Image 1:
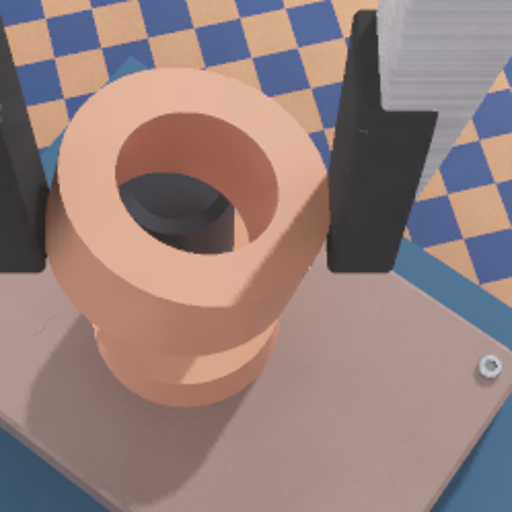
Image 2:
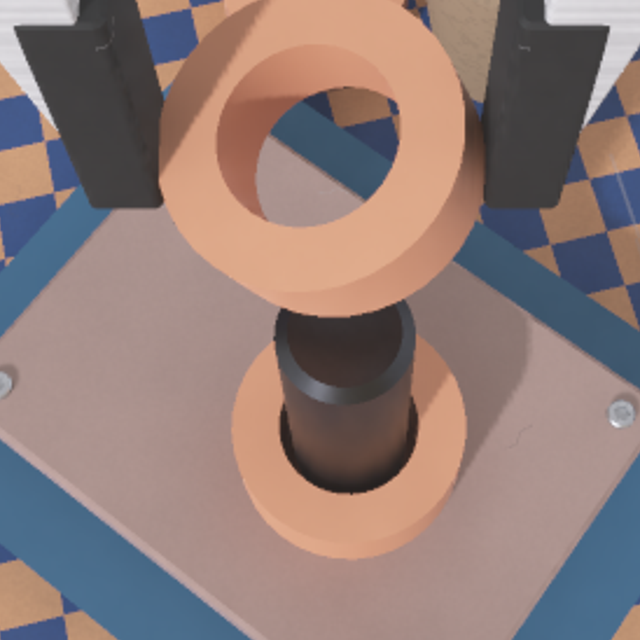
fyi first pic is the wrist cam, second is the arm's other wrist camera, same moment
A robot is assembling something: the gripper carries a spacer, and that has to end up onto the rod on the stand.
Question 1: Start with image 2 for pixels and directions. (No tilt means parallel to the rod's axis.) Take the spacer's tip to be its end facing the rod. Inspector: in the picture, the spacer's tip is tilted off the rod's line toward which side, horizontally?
Right
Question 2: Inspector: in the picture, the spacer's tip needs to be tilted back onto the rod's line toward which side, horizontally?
Left
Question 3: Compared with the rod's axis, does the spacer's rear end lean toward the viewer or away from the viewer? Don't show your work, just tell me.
toward
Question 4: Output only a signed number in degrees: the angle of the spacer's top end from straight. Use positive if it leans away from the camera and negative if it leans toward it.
-6
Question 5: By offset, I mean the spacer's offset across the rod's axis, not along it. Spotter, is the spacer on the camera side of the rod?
No
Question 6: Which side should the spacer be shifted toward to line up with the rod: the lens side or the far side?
the lens side
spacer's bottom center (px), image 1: (174, 238)
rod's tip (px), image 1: (176, 175)
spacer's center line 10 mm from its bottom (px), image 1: (191, 197)
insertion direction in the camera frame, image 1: [0.00, 0.40, 0.92]
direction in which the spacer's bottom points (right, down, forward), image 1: [-0.24, 0.49, 0.84]
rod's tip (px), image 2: (344, 331)
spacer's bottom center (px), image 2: (340, 170)
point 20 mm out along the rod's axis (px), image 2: (342, 273)
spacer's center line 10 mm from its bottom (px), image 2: (316, 144)
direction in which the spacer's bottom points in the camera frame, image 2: [0.24, 0.27, 0.93]
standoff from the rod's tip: 12.3 mm
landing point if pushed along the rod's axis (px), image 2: (342, 211)
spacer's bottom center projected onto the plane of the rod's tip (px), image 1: (177, 274)
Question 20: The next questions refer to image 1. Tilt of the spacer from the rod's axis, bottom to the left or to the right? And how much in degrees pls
left, 15°
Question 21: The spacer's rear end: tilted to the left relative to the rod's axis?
no
